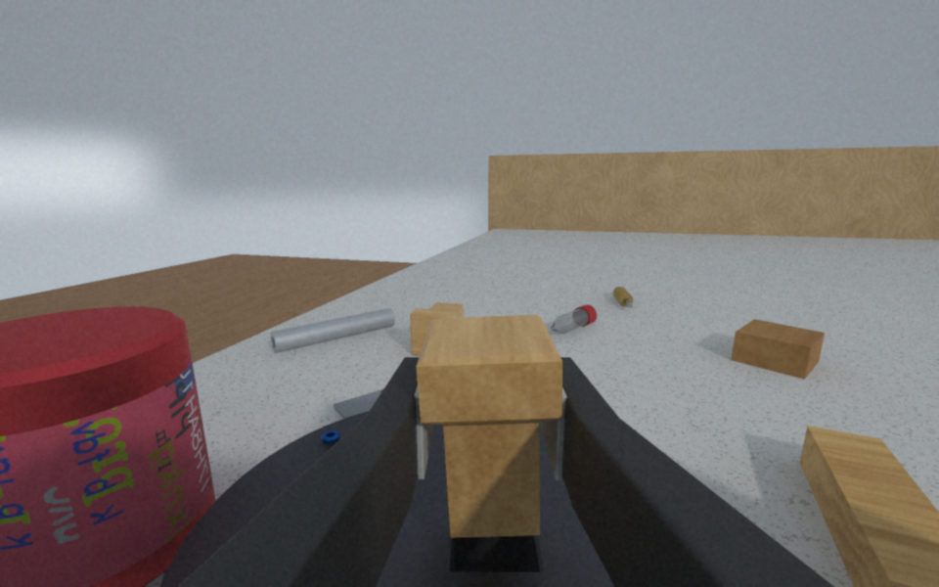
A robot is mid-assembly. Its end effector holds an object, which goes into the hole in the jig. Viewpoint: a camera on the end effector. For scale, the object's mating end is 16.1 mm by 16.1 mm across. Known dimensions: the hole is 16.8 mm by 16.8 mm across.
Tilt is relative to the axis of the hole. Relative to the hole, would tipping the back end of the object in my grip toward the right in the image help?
Yes
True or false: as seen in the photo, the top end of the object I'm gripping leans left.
True
